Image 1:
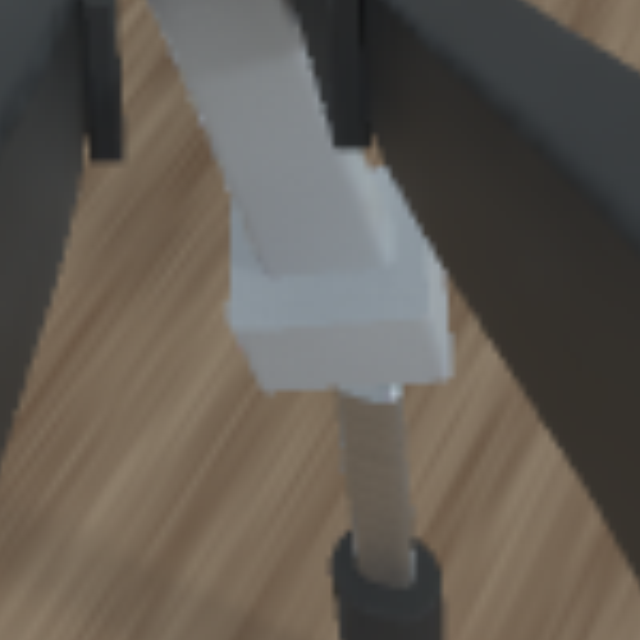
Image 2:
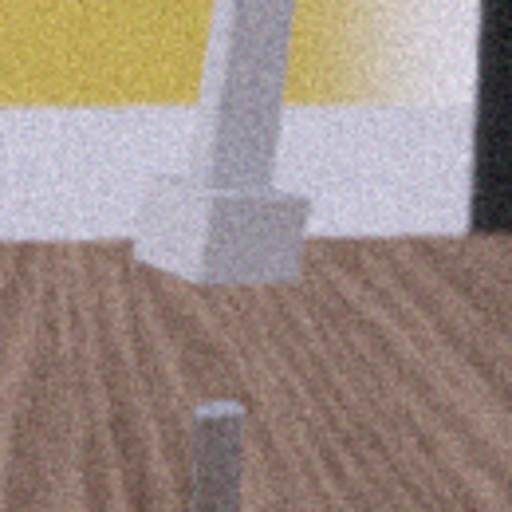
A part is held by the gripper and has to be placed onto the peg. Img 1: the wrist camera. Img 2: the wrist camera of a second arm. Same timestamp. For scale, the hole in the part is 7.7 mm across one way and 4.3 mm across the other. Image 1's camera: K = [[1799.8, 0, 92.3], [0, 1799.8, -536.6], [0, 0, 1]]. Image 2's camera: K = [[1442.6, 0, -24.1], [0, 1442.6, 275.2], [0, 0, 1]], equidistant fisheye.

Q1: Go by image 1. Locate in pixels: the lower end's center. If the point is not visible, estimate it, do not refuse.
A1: (352,310)

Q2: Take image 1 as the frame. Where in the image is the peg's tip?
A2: (366,376)

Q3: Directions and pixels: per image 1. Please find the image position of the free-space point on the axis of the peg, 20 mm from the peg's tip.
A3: (356,275)

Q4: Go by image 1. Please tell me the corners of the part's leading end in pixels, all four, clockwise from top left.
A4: (260,245), (442,230), (453,382), (259,394)

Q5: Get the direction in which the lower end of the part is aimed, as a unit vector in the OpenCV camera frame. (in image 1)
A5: [0.29, 0.77, 0.56]

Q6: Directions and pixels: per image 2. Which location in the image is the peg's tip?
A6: (219,404)

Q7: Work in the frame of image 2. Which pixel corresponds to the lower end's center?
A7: (215,271)

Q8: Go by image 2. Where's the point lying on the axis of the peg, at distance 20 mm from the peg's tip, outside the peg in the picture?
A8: (224,260)

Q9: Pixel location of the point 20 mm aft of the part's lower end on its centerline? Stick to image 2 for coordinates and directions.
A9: (238,121)

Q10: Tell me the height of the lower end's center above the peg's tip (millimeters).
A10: 17.9

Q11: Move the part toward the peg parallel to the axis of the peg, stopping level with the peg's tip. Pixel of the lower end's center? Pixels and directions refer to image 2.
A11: (211,398)

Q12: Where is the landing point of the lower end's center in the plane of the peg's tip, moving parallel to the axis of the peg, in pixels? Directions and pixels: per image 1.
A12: (361,400)

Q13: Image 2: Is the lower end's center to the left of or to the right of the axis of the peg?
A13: Left

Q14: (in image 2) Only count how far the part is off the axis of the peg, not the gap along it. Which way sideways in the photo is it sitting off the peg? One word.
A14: left

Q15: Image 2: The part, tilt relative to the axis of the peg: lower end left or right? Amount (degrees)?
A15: 8 deg left

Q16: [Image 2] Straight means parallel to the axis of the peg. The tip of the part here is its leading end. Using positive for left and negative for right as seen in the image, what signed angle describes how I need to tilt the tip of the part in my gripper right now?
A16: -8°

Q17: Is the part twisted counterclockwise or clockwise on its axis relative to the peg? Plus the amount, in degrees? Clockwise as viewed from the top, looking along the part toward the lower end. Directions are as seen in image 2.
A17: 16 deg counterclockwise

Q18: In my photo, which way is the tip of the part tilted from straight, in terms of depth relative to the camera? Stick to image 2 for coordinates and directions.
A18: Toward the camera

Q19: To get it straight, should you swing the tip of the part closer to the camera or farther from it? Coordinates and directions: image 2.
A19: farther

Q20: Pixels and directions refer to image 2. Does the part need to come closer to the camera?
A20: Yes.

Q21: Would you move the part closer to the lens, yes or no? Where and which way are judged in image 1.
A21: No

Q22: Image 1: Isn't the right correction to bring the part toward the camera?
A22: No
